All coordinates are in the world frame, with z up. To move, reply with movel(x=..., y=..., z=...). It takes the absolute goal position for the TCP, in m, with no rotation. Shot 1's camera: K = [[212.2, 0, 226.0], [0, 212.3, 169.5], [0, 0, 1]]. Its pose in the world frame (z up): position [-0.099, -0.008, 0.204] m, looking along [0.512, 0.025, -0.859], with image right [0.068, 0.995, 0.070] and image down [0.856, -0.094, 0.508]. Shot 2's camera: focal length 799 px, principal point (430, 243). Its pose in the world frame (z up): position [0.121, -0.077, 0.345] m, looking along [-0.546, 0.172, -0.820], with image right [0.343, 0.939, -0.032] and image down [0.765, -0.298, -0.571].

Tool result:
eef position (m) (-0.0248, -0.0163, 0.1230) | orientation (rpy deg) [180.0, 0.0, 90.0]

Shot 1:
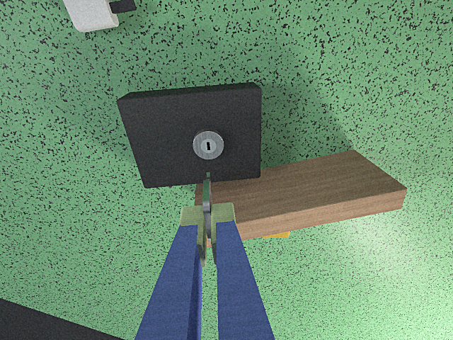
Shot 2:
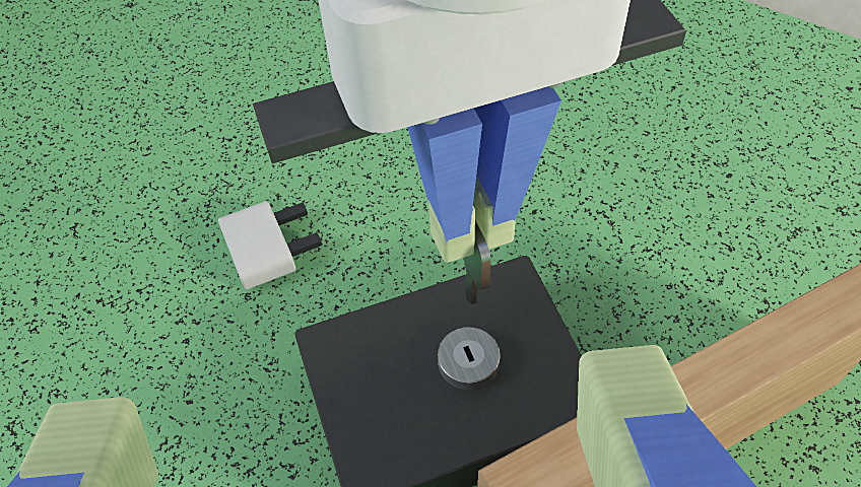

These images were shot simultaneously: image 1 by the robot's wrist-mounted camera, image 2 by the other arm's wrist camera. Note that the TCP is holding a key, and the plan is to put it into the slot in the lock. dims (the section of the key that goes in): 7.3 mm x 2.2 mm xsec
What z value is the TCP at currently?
0.1230
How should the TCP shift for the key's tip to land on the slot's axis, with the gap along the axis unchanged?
movel(x=-0.0248, y=-0.0165, z=0.1230)
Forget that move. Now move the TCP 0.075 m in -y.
movel(x=-0.0248, y=-0.0913, z=0.1230)
